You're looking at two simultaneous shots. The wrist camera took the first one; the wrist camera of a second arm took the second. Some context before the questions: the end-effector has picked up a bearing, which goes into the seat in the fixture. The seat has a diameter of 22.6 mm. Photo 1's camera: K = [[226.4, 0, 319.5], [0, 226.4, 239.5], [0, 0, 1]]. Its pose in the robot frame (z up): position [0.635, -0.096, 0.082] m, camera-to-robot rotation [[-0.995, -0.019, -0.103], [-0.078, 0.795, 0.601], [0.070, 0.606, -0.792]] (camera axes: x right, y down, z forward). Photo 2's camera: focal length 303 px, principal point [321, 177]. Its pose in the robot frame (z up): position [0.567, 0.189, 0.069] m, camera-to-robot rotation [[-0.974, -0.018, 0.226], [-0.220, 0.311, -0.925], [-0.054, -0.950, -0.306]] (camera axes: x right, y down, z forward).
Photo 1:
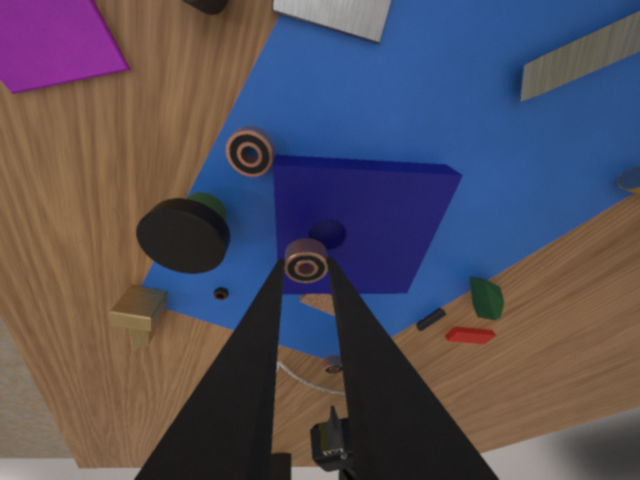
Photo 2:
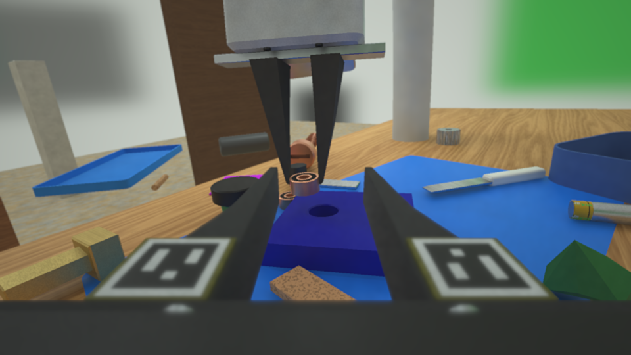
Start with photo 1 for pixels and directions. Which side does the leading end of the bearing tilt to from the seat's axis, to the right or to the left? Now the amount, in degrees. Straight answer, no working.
1 degree right
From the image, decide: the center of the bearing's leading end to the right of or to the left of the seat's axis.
Left
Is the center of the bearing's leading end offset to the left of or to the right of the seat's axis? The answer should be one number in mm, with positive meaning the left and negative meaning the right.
13
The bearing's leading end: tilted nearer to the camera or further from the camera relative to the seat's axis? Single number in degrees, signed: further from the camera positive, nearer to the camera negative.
-2
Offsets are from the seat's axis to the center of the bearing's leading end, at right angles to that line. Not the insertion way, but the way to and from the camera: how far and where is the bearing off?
2 mm too close to the camera
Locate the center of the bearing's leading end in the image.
[306, 254]
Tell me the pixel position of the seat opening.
[327, 236]
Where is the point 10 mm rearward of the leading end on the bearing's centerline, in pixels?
[306, 267]
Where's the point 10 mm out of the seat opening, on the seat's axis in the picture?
[329, 247]
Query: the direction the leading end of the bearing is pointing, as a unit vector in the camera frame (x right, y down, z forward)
[-0.05, -0.64, 0.77]
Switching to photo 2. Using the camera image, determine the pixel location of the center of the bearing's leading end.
[305, 190]
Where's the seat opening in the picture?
[323, 210]
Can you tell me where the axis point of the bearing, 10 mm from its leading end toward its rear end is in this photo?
[304, 177]
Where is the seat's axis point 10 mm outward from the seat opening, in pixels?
[322, 197]
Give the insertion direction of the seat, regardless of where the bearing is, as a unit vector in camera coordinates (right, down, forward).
[0.05, 0.95, 0.31]
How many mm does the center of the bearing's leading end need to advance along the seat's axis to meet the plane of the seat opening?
16 mm
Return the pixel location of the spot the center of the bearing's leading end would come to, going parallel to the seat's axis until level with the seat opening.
[306, 209]
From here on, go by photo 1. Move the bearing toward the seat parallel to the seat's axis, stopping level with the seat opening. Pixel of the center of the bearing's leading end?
[305, 236]
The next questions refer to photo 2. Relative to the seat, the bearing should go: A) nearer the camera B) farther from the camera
A
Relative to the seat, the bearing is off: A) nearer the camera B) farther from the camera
B
